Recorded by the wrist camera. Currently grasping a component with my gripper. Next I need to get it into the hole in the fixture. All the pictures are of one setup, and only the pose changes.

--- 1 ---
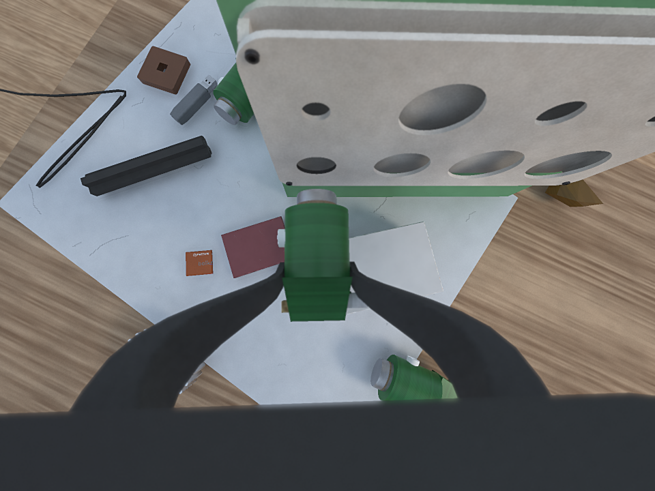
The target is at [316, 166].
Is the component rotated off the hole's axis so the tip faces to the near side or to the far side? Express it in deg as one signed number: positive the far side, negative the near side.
0

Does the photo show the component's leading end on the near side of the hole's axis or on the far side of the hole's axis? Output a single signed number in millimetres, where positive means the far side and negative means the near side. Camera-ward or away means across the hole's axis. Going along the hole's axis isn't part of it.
0.0

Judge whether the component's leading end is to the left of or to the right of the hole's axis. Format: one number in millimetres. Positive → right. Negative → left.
-0.1

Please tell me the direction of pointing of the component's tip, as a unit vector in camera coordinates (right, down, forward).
[-0.02, -0.99, 0.13]

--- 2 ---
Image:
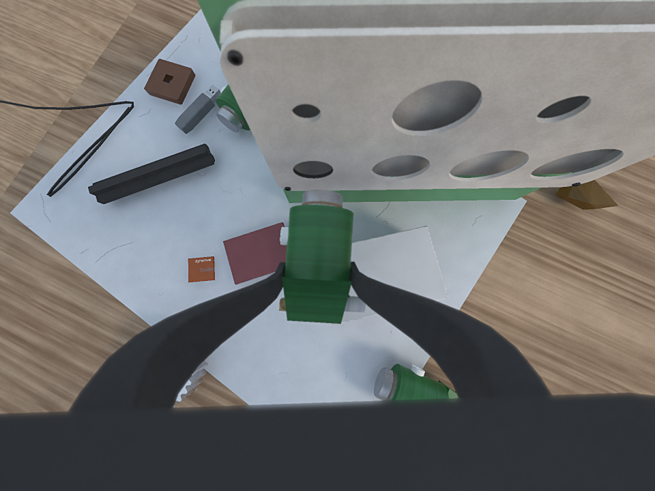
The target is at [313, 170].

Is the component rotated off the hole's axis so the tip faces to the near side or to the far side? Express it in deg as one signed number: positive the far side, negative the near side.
-5

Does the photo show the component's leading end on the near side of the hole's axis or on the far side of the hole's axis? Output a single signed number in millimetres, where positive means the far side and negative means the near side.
-0.4

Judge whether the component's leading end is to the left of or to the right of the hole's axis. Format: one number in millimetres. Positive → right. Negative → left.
5.0

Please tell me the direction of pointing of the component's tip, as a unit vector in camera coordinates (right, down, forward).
[0.07, -0.99, 0.08]

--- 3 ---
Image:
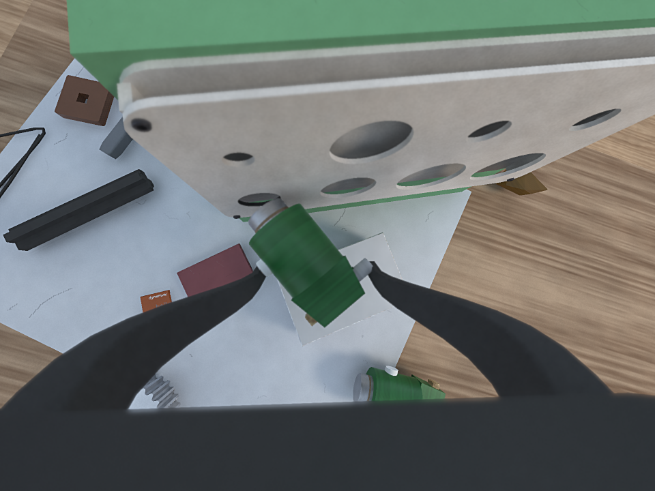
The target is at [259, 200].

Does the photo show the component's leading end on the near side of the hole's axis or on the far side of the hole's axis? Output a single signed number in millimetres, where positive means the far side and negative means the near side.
0.8

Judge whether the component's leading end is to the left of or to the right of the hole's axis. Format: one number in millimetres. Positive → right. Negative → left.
1.6

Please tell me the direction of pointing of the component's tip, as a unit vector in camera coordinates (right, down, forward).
[-0.63, -0.78, 0.00]

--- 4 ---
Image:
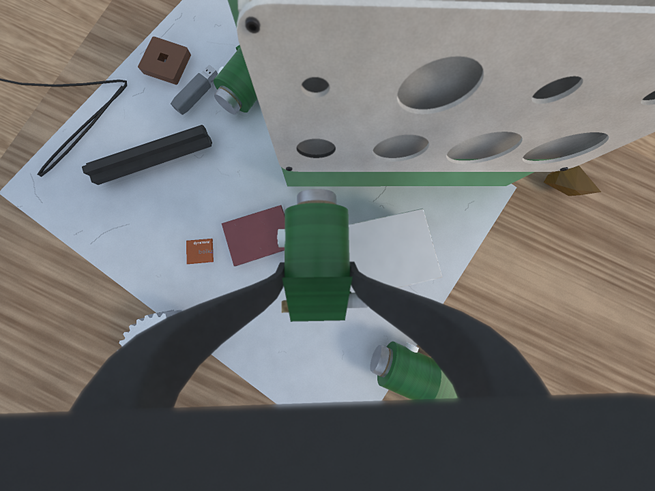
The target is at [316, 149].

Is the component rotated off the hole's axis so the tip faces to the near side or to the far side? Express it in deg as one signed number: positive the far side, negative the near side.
0

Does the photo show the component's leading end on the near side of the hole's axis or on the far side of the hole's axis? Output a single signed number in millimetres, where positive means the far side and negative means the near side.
0.0

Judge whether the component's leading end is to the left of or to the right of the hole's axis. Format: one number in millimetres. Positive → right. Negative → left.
0.0

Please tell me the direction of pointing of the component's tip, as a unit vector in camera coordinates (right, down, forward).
[-0.02, -0.99, 0.13]

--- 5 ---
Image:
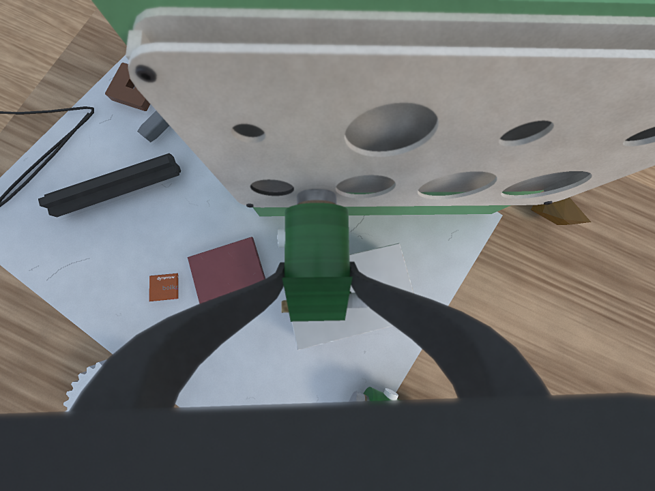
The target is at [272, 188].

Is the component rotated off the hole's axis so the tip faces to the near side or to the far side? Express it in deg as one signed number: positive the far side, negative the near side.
-2

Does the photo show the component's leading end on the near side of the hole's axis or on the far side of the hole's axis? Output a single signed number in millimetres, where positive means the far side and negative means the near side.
6.8

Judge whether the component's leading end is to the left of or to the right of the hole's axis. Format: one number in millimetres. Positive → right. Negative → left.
22.4

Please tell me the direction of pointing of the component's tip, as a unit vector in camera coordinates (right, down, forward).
[-0.02, -0.99, 0.13]

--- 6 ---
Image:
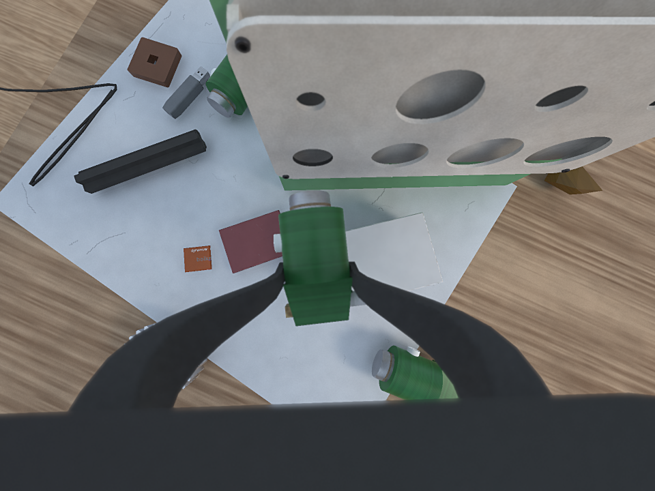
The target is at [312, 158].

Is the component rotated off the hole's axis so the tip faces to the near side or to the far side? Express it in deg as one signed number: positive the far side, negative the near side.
-5

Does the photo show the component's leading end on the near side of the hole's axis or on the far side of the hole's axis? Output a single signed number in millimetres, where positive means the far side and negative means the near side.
-2.0

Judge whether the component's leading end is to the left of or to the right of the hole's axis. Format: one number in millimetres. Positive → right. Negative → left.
-2.6

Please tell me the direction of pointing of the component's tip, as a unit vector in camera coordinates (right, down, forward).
[-0.10, -0.99, 0.02]

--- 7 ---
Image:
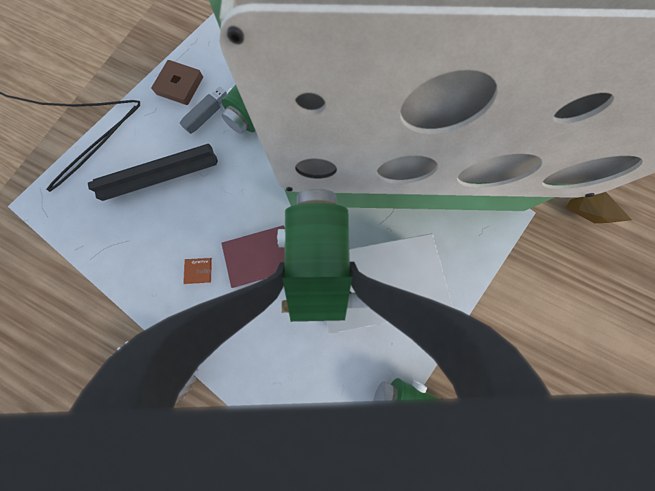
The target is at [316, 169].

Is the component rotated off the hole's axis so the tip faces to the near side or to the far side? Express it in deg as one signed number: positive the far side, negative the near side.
-4

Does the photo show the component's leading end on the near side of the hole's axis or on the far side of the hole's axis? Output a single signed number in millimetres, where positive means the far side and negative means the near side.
7.0

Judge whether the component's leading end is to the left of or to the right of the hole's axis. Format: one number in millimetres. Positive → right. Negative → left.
0.7

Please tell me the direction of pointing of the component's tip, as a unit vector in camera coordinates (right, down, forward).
[-0.02, -0.99, 0.13]

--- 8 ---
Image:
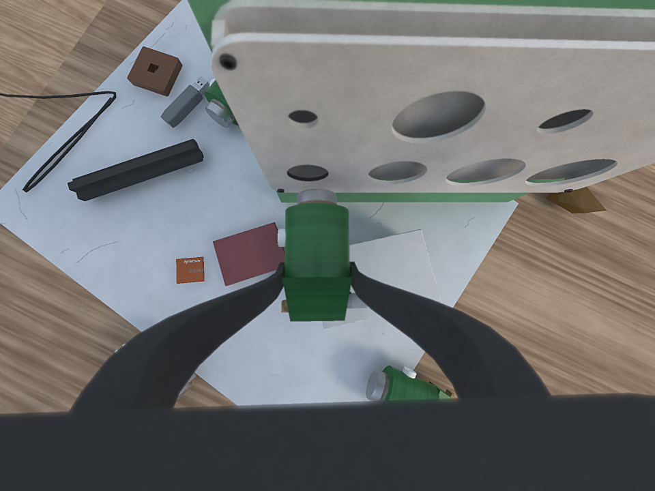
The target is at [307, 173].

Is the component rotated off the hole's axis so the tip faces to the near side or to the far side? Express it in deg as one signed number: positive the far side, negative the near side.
0

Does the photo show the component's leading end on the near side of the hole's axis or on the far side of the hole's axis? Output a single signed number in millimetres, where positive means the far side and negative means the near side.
5.1

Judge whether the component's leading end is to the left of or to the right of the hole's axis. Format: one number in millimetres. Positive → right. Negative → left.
4.8

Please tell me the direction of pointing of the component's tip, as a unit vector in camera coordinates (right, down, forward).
[-0.01, -0.99, 0.13]
